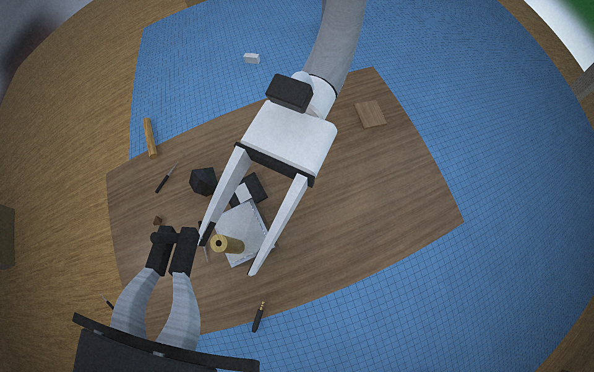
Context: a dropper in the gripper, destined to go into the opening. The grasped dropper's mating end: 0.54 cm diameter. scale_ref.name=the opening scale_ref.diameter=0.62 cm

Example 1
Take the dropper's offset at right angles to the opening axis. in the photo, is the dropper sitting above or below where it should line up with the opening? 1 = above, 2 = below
1
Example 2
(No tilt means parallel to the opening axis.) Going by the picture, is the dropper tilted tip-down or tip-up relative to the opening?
tip-up
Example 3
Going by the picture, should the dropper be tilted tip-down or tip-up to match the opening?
tip-down
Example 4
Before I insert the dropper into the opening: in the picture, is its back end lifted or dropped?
Dropped
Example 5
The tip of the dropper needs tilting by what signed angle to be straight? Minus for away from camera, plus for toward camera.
+3°
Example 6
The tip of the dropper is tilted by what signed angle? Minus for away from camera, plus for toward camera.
-3°
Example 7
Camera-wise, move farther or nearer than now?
Farther
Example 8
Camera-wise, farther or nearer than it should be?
Nearer
